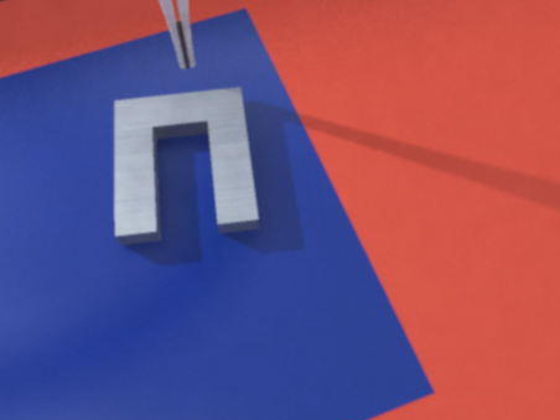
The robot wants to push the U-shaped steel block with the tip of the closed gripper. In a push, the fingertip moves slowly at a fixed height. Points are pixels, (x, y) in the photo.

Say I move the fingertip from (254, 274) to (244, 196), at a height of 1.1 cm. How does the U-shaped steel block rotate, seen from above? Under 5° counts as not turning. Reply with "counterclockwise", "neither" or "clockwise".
counterclockwise

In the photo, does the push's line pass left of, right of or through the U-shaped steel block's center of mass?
Right of it

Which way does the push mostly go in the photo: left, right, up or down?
up
